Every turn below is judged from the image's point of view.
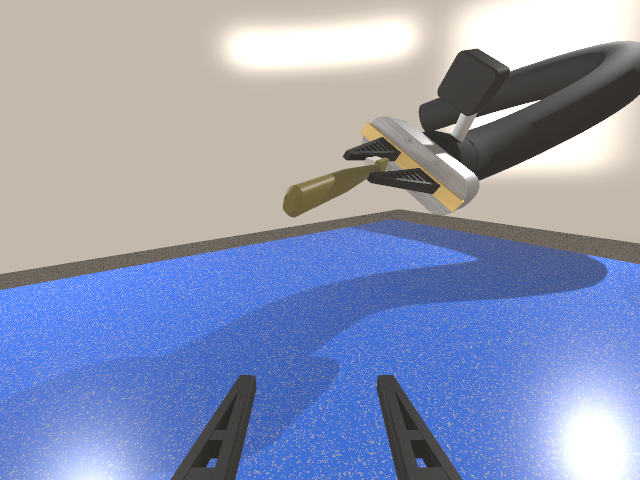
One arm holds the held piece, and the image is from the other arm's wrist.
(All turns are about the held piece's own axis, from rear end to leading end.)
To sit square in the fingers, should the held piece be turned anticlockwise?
no
